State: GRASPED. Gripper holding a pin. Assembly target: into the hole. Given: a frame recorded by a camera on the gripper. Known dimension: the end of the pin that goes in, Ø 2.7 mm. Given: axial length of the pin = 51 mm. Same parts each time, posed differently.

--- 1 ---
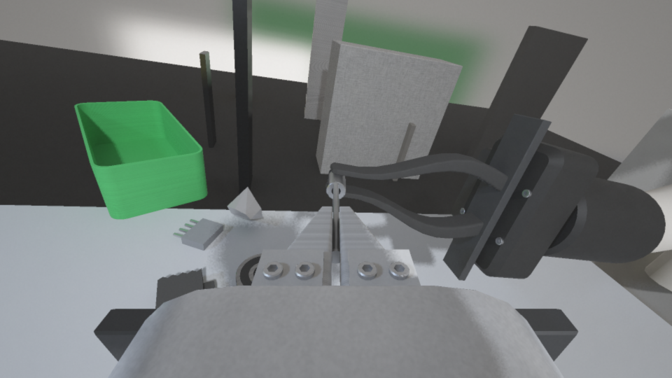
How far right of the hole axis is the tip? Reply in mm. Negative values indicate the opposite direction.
-0.3
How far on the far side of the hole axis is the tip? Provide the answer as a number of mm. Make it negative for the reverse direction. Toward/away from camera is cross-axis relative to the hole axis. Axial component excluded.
-5.8
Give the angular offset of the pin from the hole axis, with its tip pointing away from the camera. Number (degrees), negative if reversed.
-8

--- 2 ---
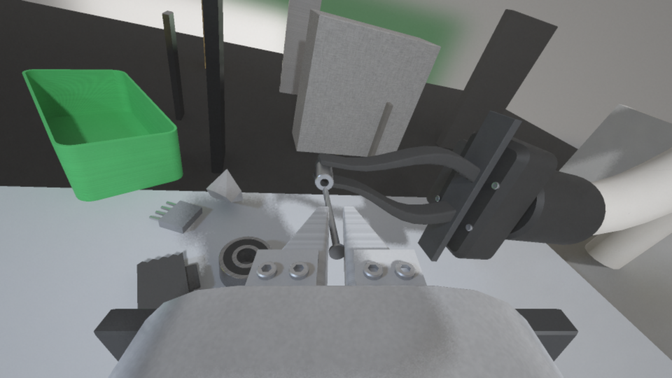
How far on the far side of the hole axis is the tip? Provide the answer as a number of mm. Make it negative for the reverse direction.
-1.3
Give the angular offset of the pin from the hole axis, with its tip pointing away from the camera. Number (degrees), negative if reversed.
3

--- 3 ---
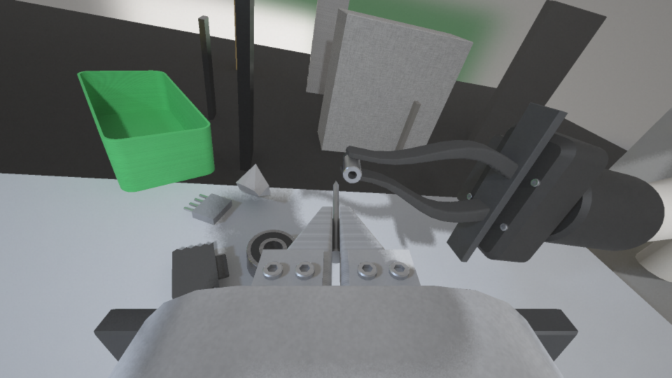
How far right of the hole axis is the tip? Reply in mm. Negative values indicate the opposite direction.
-8.4
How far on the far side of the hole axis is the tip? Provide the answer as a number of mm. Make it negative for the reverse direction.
-0.4
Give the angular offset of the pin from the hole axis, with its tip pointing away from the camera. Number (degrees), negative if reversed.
-3

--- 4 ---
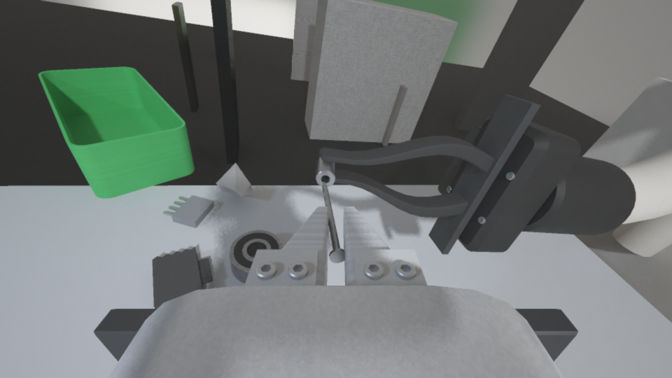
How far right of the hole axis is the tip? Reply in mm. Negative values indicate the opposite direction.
-0.9
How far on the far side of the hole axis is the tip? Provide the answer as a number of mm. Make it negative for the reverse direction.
-0.9
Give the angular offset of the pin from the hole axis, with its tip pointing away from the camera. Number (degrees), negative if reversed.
0

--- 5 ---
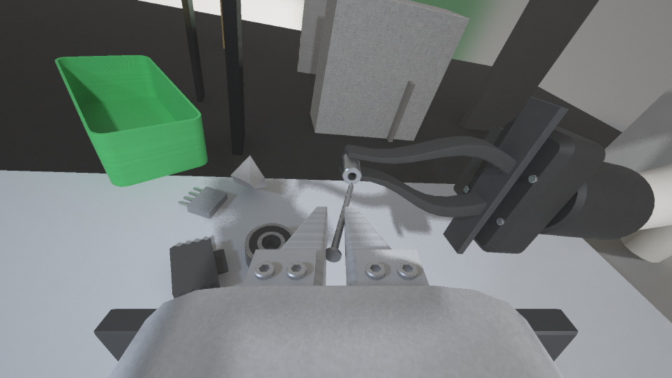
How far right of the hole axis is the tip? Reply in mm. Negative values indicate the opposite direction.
-0.3
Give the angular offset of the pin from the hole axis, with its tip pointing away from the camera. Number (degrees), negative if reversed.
3

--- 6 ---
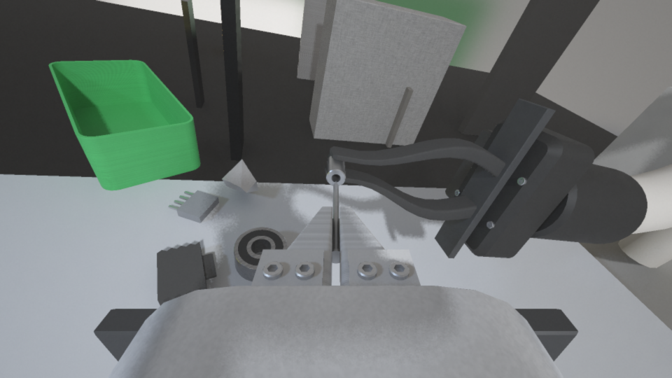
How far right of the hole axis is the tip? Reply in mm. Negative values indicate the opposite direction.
0.0
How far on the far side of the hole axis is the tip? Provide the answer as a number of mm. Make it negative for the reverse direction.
0.0
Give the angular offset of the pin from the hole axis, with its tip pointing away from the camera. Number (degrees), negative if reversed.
0

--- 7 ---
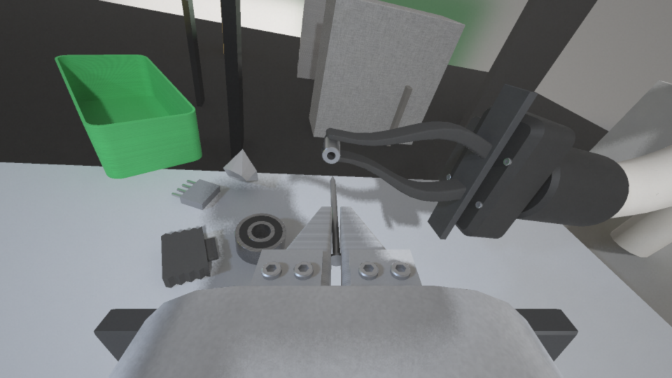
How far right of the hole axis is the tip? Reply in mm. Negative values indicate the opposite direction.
1.0
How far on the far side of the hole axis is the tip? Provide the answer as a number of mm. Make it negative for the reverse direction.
3.1
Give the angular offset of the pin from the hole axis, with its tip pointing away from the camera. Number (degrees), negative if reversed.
-5

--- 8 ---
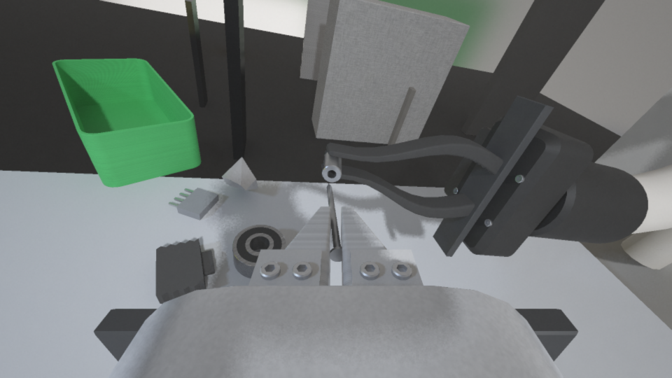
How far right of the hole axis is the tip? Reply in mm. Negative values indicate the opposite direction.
-1.2
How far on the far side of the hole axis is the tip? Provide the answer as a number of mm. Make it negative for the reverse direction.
3.1
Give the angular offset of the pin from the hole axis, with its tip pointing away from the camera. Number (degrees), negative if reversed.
3
